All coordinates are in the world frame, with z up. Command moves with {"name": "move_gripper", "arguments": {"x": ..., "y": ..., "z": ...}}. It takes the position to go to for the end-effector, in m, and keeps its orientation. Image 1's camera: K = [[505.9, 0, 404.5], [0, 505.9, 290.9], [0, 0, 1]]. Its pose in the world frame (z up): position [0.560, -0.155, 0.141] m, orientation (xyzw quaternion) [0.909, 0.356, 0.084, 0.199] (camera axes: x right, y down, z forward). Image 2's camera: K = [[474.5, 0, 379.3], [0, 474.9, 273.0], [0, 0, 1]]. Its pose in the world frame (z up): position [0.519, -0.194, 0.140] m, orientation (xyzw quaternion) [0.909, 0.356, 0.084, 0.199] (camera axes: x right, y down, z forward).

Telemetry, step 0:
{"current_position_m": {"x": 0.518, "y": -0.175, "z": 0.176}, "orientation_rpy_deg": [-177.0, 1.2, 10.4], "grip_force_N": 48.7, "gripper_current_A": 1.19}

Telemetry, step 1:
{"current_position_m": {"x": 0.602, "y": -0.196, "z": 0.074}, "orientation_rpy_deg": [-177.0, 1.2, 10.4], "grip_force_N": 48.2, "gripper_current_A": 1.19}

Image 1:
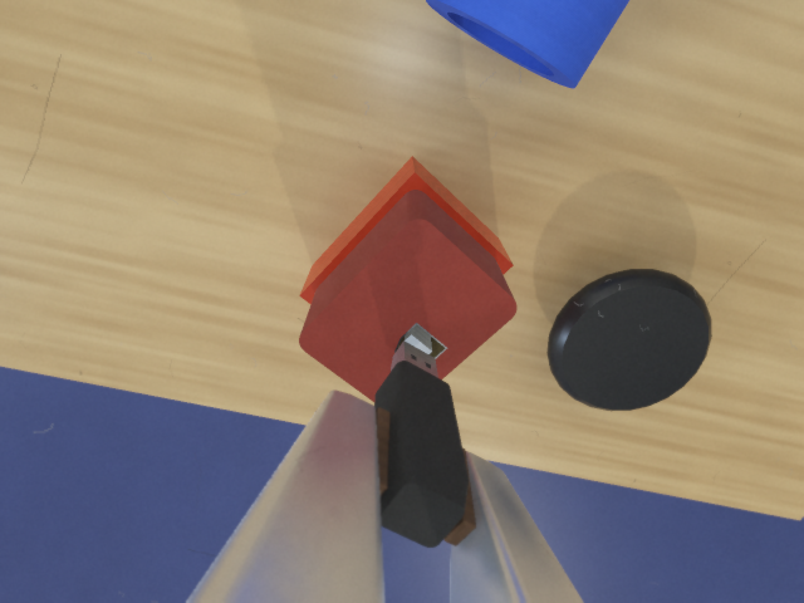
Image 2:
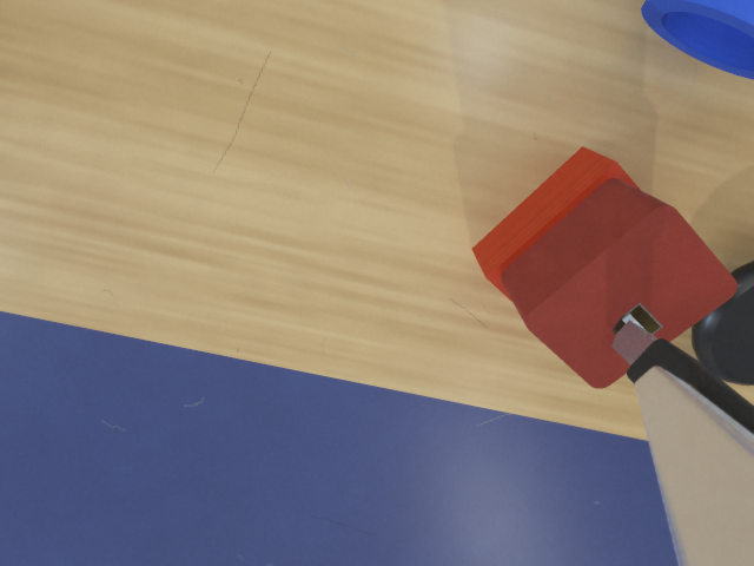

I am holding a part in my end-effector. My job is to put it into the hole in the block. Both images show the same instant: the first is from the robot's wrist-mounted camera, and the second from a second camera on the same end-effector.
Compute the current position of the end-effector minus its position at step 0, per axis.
{"x": 0.084, "y": -0.021, "z": -0.102}
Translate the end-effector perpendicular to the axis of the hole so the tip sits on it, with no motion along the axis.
{"name": "move_gripper", "arguments": {"x": 0.602, "y": -0.193, "z": 0.074}}
